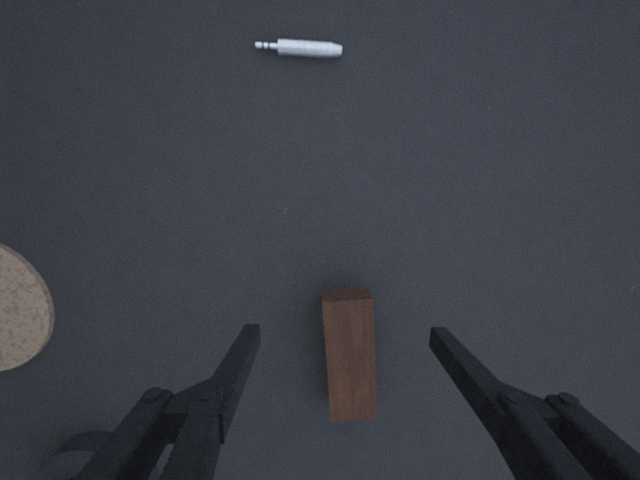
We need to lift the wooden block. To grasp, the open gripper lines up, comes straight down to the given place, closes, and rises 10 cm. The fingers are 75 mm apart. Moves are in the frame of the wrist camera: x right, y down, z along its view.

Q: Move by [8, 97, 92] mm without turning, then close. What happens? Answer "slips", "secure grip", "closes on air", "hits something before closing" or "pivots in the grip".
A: closes on air
